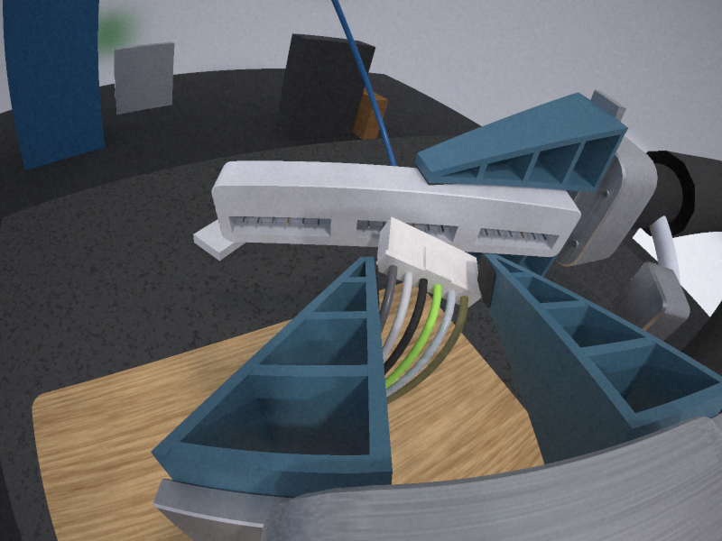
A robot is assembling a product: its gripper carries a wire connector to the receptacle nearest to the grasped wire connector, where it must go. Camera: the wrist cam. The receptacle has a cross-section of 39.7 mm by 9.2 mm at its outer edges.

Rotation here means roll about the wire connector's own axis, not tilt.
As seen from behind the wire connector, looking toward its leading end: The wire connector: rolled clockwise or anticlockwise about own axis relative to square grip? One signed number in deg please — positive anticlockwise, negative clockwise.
-27
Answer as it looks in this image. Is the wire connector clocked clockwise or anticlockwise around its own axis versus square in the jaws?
Clockwise
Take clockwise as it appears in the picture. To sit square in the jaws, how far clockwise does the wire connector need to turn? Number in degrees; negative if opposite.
-27
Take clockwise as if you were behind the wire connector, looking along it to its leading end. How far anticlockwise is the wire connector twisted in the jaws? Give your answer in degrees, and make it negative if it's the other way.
-27
